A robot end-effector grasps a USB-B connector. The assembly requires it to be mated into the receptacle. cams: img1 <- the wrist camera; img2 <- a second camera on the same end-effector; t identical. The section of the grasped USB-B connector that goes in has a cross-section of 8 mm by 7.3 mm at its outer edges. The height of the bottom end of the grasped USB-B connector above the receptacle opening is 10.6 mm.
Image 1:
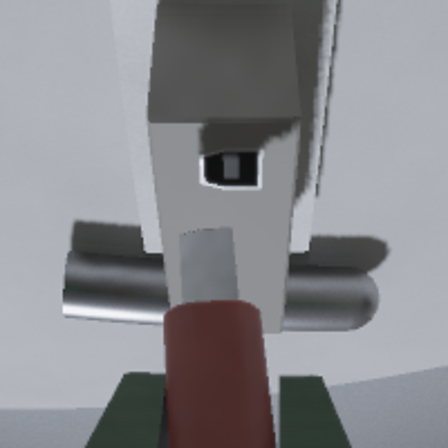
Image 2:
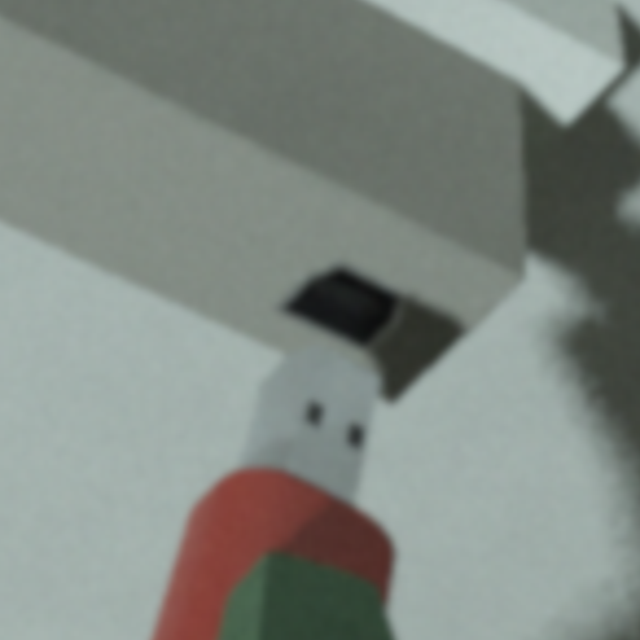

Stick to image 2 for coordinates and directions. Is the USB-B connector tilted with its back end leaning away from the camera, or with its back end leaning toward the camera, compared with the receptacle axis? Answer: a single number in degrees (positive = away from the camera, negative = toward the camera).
1

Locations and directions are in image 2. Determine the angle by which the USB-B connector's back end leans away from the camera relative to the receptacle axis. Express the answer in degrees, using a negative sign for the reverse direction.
1

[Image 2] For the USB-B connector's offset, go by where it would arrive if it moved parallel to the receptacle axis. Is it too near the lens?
Yes

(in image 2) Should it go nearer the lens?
No
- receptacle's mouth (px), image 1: (231, 169)
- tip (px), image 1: (206, 241)
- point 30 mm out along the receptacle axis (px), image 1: (235, 356)
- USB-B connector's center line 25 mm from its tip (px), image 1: (220, 412)
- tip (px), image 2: (327, 380)
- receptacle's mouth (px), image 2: (346, 304)
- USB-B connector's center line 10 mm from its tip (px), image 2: (299, 502)
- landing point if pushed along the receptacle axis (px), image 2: (339, 268)
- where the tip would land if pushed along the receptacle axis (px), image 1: (207, 181)

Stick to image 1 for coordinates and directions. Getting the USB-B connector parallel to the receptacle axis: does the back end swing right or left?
left

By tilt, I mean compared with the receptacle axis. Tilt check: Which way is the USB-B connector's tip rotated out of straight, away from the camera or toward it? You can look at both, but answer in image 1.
The tip is rotated 5° toward the camera.

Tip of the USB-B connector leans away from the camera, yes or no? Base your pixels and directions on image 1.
No
